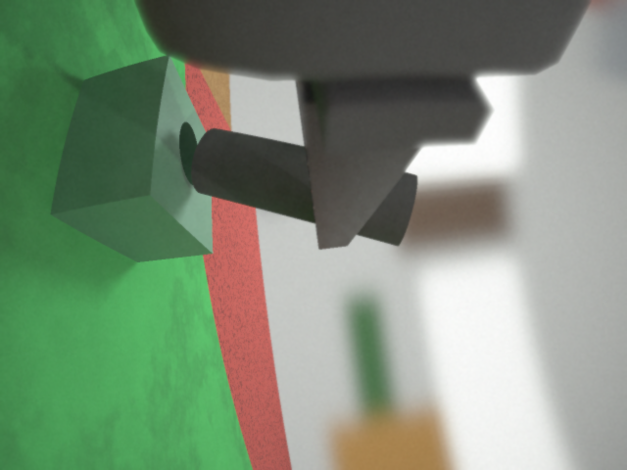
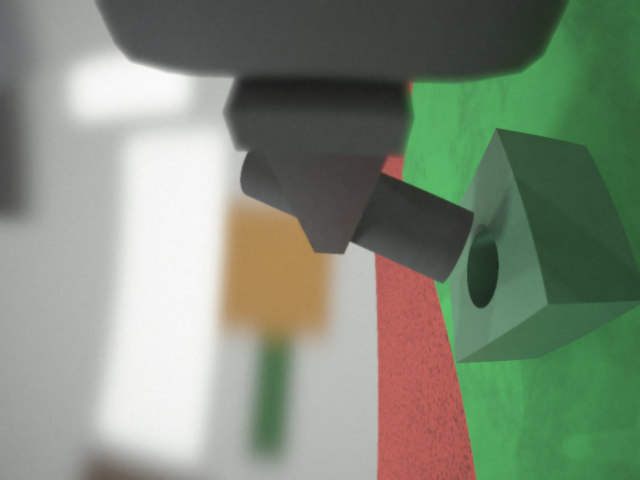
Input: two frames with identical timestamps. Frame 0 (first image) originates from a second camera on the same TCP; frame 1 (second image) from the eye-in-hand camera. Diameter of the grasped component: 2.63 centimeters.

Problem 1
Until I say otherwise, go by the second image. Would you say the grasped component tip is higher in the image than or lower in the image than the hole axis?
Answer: Higher
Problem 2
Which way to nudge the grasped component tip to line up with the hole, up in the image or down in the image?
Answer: Down
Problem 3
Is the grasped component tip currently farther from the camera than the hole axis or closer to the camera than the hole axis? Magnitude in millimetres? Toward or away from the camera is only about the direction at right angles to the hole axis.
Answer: 1.3 mm farther
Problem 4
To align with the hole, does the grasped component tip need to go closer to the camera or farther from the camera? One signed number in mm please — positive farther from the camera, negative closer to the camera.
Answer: -1.3
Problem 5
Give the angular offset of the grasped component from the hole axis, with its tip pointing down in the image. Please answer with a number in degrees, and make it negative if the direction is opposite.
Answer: +21
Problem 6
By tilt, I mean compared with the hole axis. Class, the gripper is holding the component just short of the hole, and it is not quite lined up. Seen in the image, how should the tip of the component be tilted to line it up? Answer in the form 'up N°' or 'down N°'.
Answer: up 21°
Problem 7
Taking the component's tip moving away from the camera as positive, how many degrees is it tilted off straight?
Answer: -11°
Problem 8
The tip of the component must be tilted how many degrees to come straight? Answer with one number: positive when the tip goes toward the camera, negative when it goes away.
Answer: -11°
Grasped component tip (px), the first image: [209, 161]
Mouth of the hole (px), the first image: [190, 153]
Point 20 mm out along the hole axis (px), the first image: [237, 145]
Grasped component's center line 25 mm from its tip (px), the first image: [267, 174]
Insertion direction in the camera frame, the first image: [-0.99, 0.12, -0.03]
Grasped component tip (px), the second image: [457, 247]
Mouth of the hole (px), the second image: [481, 269]
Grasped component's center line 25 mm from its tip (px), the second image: [390, 217]
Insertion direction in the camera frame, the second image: [1.00, 0.05, -0.04]
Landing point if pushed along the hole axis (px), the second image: [480, 249]
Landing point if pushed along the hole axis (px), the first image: [187, 164]
